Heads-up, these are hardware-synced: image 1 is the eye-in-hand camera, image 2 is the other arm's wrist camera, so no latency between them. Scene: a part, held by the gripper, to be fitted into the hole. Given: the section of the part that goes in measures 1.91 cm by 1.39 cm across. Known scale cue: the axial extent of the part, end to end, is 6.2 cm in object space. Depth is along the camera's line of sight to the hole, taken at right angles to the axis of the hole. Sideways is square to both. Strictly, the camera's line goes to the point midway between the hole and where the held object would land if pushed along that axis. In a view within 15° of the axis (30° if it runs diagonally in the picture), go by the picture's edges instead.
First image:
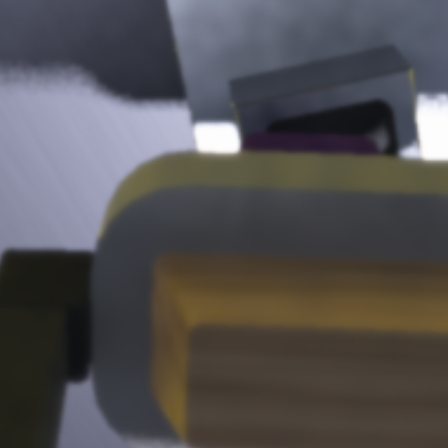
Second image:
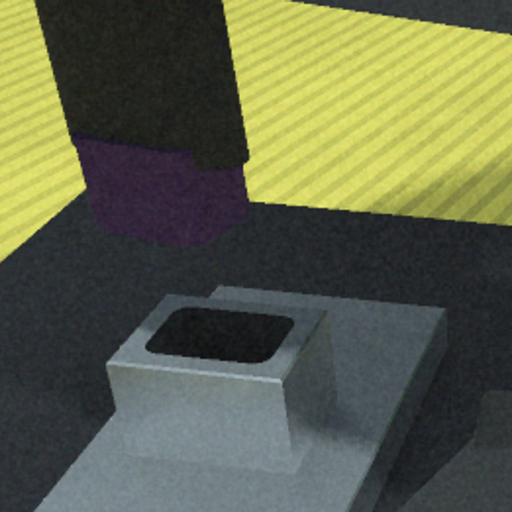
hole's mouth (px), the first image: [333, 155]
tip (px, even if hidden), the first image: [305, 181]
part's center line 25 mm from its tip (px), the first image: [317, 246]
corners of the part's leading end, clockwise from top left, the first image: [241, 132], [376, 136], [367, 229], [237, 224]
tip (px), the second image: [174, 220]
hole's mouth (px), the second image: [221, 334]
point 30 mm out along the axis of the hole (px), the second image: [188, 141]
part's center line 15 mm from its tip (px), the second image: [152, 118]
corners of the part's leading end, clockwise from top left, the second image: [93, 229], [152, 194], [254, 212], [199, 249]
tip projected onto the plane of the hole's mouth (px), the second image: [193, 322]
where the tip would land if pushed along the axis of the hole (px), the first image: [294, 147]

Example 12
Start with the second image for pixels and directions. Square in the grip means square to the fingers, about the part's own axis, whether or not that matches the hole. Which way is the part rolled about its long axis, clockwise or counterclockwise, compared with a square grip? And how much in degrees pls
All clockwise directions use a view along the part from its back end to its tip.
0.0 degrees

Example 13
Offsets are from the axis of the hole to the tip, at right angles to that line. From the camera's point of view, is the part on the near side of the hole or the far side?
The far side.

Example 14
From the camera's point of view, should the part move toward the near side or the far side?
Toward the near side.

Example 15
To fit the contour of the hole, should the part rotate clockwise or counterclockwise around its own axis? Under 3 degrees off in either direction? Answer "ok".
counterclockwise

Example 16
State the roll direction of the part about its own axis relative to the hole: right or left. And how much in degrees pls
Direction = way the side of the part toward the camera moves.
left, 13.7 degrees

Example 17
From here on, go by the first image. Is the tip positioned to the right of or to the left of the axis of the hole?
left
